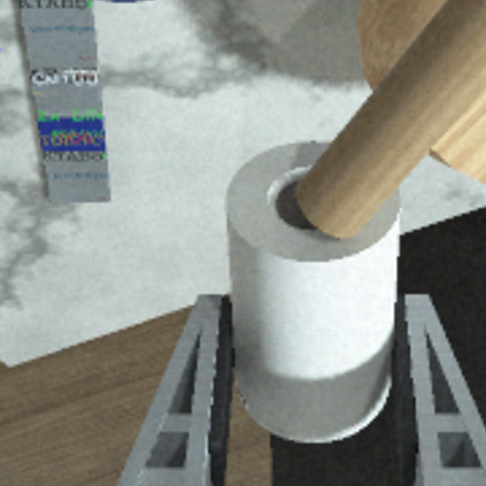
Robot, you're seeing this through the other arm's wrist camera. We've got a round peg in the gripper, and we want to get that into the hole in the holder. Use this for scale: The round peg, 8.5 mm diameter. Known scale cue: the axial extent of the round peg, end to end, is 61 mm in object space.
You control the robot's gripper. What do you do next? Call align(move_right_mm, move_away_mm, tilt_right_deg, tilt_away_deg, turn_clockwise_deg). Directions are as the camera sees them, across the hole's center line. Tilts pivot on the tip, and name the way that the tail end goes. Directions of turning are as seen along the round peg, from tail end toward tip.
align(-1.7, 4.2, -32, 0, 0)
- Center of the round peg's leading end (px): [328, 207]
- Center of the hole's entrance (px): [313, 197]
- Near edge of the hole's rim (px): [312, 224]
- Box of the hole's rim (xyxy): [275, 172, 350, 223]
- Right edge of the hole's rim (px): [350, 197]
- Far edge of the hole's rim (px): [313, 171]
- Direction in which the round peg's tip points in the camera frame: [-0.53, 0.73, 0.43]
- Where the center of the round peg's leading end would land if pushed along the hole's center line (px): [328, 223]
